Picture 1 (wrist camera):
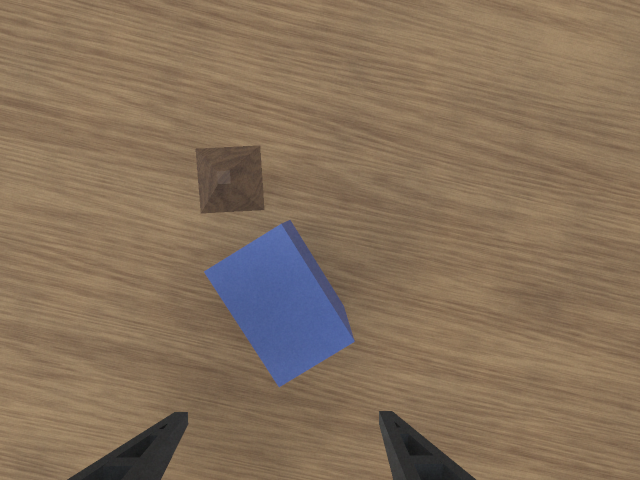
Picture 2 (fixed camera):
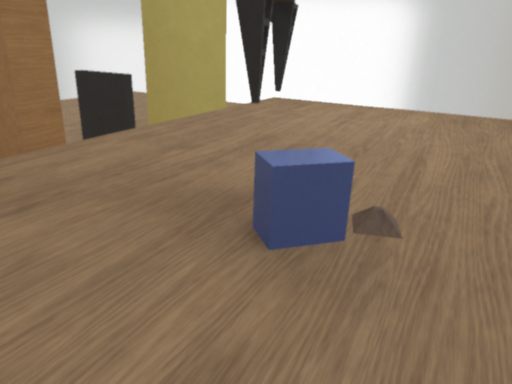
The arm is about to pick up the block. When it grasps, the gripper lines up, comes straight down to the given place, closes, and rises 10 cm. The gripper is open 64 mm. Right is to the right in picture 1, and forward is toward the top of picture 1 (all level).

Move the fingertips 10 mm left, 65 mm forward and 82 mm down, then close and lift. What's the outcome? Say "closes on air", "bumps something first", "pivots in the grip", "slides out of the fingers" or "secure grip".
slides out of the fingers

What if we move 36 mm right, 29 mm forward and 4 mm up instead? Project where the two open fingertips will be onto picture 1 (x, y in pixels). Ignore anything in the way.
[293, 335] and [492, 335]
